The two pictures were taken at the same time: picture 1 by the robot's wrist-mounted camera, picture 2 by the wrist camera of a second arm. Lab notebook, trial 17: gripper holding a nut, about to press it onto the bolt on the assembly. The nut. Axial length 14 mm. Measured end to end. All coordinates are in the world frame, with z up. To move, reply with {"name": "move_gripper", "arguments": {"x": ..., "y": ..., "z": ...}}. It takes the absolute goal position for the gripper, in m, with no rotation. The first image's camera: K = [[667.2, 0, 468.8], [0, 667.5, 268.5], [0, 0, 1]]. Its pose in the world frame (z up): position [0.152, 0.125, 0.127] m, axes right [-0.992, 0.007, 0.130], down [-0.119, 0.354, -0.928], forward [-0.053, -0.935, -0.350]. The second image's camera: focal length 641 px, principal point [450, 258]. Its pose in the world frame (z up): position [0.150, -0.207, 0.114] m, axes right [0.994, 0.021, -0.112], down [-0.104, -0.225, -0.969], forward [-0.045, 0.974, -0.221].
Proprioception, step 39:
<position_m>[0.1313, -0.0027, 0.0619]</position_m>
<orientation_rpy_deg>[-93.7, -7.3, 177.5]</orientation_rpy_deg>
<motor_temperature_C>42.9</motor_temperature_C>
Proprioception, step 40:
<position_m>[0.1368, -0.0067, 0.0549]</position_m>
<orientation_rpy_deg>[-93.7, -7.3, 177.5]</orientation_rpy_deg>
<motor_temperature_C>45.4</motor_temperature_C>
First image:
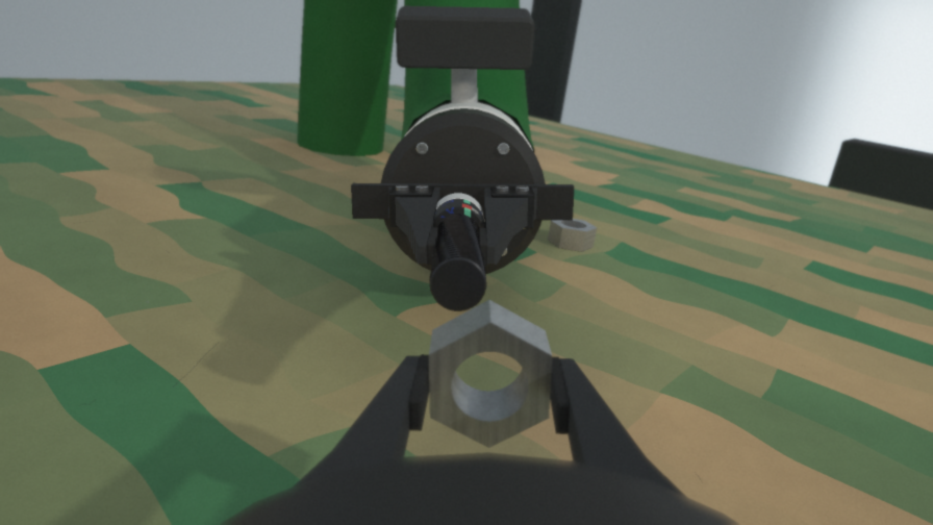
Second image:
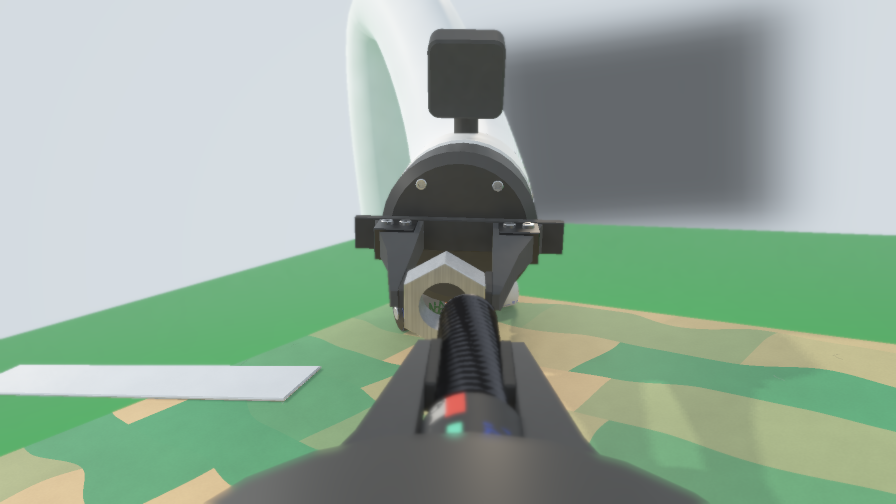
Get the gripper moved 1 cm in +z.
{"name": "move_gripper", "arguments": {"x": 0.1368, "y": -0.0067, "z": 0.0649}}
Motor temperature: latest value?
45.4 C
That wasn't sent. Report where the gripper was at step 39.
[0.1313, -0.0027, 0.0619]
